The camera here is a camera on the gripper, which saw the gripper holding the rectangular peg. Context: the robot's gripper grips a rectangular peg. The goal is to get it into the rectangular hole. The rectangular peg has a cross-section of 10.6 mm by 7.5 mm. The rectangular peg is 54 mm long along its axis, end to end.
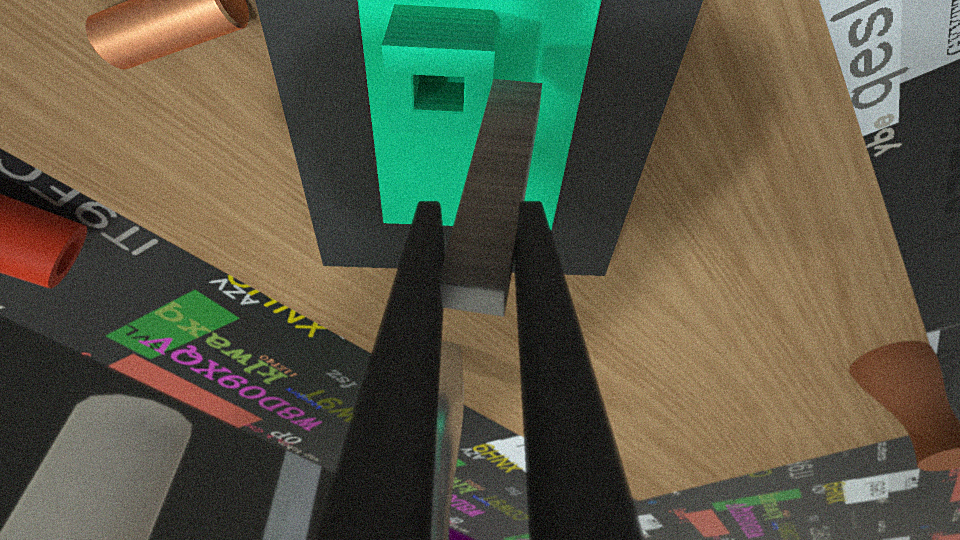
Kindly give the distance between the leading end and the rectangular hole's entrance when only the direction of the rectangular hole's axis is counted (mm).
2.5 mm
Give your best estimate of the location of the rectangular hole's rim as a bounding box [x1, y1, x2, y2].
[412, 75, 464, 112]
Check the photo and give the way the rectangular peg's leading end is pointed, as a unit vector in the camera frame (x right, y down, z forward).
[0.17, -0.80, 0.57]
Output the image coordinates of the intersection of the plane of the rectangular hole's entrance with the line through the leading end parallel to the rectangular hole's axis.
(516, 90)
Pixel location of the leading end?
(517, 95)
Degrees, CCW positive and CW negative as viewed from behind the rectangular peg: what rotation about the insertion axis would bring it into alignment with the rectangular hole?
-3°
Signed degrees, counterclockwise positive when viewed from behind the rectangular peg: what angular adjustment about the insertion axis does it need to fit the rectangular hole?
-3
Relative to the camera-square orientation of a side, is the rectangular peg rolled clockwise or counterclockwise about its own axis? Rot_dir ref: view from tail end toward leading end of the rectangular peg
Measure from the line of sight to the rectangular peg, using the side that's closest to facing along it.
counterclockwise
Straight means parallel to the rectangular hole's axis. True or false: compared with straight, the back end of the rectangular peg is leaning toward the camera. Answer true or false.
false
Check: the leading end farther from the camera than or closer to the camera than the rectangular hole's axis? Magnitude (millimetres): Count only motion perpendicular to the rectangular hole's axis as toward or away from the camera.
closer, 1.2 mm
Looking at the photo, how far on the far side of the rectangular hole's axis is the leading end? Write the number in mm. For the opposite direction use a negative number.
-1.2
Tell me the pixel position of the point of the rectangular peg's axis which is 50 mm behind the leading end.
(476, 279)
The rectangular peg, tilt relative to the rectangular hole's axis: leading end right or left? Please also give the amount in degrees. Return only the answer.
right, 10°
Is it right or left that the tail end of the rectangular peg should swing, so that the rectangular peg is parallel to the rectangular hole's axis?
right
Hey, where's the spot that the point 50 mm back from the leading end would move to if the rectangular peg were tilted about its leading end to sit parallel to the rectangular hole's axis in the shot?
(534, 257)
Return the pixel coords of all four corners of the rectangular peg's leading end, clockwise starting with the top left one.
(493, 78), (542, 82), (539, 112), (493, 107)
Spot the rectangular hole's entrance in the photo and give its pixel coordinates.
(438, 94)
